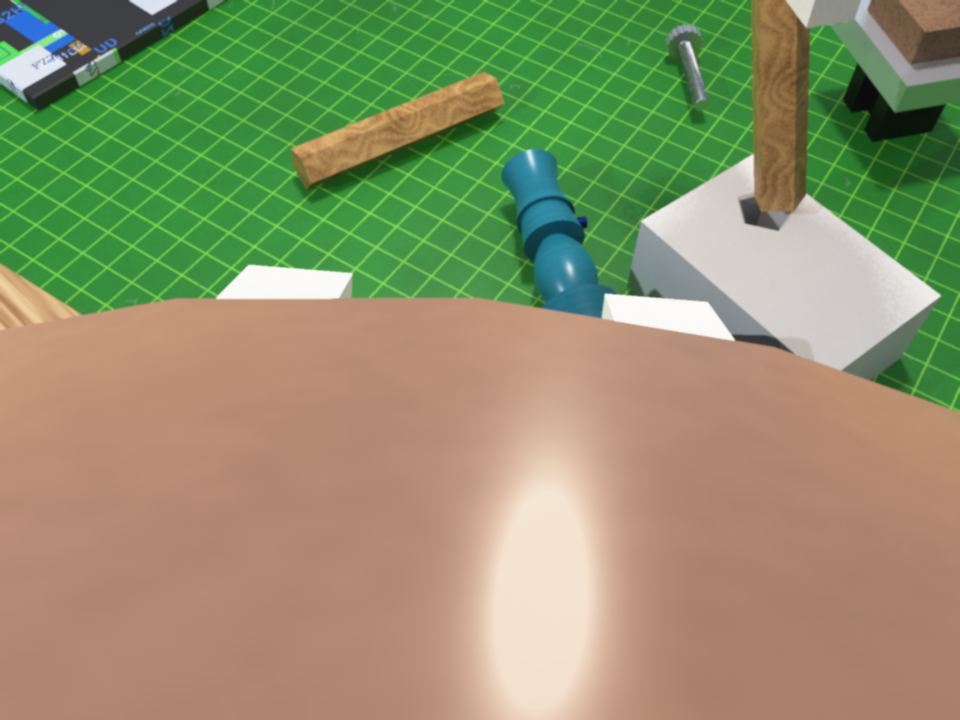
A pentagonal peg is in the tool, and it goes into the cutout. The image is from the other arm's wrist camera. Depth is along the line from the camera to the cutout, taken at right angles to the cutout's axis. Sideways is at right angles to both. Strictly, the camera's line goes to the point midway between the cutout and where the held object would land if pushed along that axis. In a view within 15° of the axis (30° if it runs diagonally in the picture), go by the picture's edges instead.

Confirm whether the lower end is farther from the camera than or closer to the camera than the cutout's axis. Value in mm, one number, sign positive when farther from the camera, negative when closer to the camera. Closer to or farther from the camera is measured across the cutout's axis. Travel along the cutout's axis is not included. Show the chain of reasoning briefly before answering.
Lower end at [779, 199], cutout at [765, 209]
Gap along the axis ≈ 3.0 mm
Pushed straight in, it lands at [776, 207]
Its miss has a component of 5.0 px farther from the camera
Scale that way ≈ 2.69 px/mm
Offset = 5.0 / 2.69 = 1.9 mm
Answer: 1.9
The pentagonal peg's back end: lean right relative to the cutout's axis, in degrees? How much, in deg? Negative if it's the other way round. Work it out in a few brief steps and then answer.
Lower end at [779, 199]
50 mm back along its center line: [780, 9]
If it were straight, that would be at [841, 34]
The difference has a component of 67.7 px left
At about 4.64 px/mm, that's 67.7 / 4.64 = 14.6 mm
Its back end leans asin(14.6 / 50) = 17° that way, so its lower end points right
Answer: -17
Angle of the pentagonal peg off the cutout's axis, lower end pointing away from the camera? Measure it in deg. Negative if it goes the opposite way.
-9
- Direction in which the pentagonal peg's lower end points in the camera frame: [0.20, 0.75, 0.63]
